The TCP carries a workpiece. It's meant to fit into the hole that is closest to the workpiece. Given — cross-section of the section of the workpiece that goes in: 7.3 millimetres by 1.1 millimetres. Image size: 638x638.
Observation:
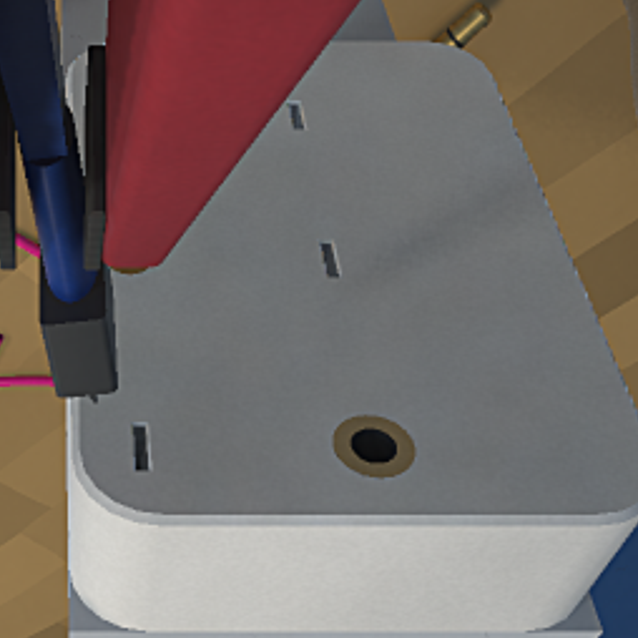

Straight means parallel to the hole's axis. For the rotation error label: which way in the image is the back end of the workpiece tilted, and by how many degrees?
Left, 9°

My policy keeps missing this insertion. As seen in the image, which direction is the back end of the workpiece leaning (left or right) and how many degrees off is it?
Left, 9 degrees

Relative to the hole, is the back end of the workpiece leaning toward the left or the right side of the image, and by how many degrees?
Toward the left side, 9 degrees

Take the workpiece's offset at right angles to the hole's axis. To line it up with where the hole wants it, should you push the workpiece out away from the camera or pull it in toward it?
Push out

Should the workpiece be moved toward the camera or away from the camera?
away from the camera

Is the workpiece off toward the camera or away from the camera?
toward the camera

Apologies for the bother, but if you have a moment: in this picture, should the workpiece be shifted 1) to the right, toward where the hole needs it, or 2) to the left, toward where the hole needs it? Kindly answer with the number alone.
1

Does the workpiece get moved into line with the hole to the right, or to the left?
right

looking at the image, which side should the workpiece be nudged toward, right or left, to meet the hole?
right
